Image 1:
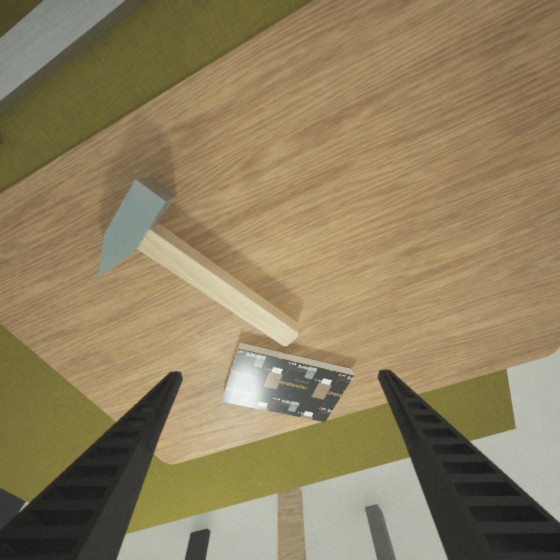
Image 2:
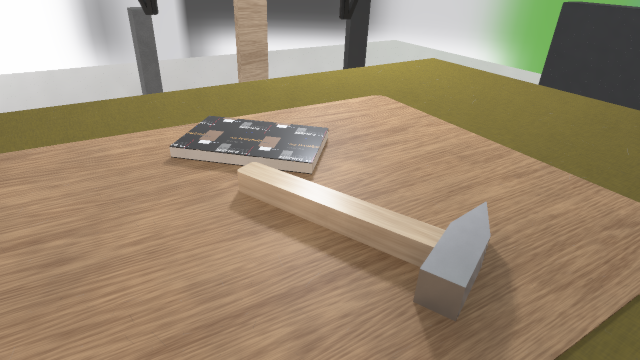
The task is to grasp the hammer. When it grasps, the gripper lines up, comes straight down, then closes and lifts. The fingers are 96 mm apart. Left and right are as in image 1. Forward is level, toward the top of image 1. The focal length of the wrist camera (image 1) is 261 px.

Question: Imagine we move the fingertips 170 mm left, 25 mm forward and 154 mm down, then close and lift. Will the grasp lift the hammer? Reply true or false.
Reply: false
